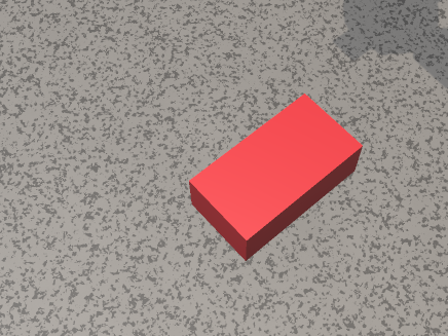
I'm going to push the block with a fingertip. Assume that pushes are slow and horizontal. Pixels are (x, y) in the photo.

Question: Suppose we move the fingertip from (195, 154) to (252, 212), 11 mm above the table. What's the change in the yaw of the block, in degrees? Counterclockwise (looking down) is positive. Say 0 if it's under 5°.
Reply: 35
